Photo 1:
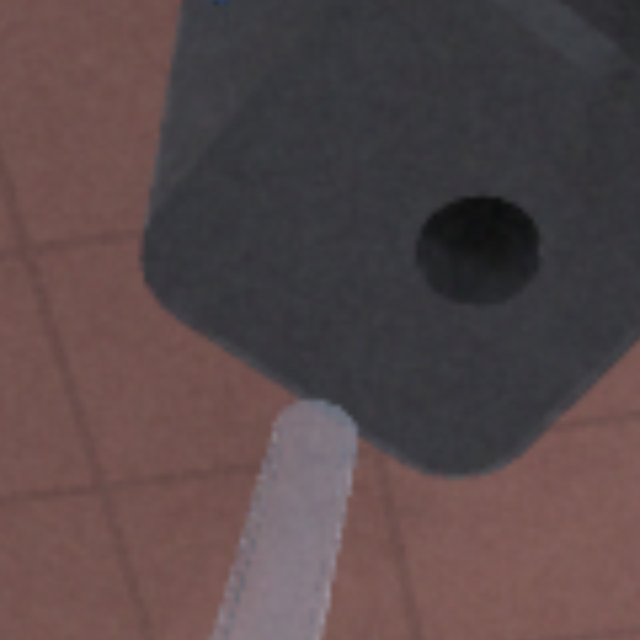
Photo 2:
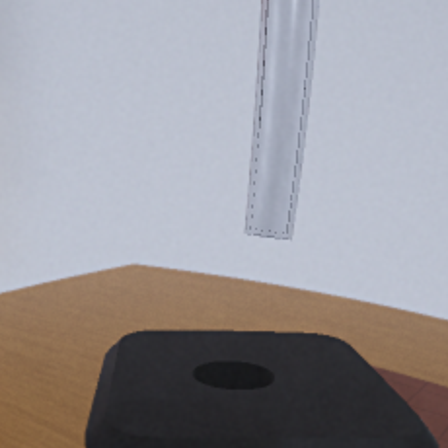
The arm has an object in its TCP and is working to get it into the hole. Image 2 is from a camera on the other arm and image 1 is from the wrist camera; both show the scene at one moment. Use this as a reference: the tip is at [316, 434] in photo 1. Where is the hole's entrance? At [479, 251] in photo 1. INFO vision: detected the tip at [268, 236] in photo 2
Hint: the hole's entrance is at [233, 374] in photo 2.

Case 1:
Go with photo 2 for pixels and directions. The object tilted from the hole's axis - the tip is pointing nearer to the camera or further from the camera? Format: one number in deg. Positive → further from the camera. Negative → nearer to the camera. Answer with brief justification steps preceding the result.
If it were straight, the object would be seen about 84° from end-on
It's seen about 89° from end-on
Its rear end leans 89 - 84 = 5° further from the camera, so its tip points nearer to the camera
Answer: -5

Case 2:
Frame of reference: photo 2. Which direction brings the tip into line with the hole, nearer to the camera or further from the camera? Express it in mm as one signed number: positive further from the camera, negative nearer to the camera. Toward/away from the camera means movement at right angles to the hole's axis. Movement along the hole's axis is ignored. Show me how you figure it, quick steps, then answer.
Photo 2: tip at [268, 236], hole at [233, 374]
Photo 1: tip at [316, 434], hole at [479, 251]
Let g be the gap along the axis, d the offset away from photo 2's camera, and s the offset to the right in photo 2
s ≈ 3.6 mm
In photo 2 it looks 19.8 mm out along the axis: 0.94 g + 0.34 d - 0.01 s = 19.8
In photo 1 it looks -13.1 mm across the axis (right is positive): -0.77 d - 0.64 s = -13.1
Solving: g = 16.0 mm, d = 14.0 mm
Answer: -14.0

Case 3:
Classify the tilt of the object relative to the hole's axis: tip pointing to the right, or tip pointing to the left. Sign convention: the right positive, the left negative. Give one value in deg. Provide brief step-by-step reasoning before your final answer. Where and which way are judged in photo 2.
Tip at [268, 236]
30 mm back along its center line: [287, 35]
If it were straight, that would be at [273, 29]
The difference has a component of 15.4 px to the right
At about 7.32 px/mm, that's 15.4 / 7.32 = 2.1 mm
Its rear end leans asin(2.1 / 30) = 4° that way, so its tip points to the left
Answer: -4
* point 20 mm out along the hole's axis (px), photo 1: [481, 396]
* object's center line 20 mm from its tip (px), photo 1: [277, 597]
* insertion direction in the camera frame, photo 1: [0.03, -0.71, 0.70]
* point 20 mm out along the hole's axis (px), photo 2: [240, 213]
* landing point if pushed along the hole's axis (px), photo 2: [262, 343]
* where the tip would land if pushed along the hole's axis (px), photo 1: [323, 320]
